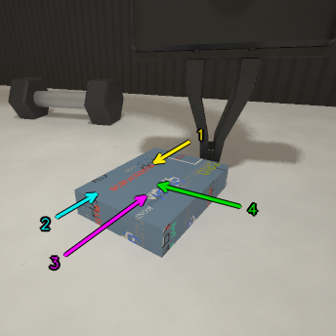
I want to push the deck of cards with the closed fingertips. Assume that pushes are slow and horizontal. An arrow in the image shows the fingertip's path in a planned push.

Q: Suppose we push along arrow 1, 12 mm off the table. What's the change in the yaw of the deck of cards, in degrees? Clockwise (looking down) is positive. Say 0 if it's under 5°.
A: -14
